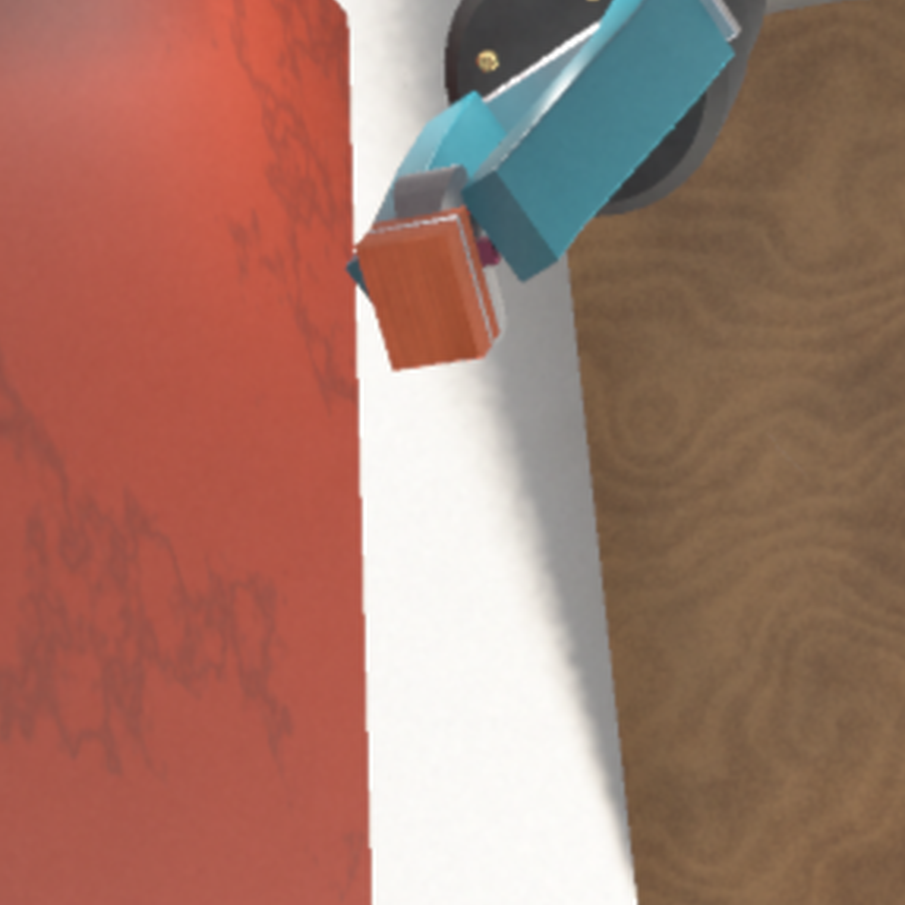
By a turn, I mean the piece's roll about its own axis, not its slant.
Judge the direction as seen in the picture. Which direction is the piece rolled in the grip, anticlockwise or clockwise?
Clockwise
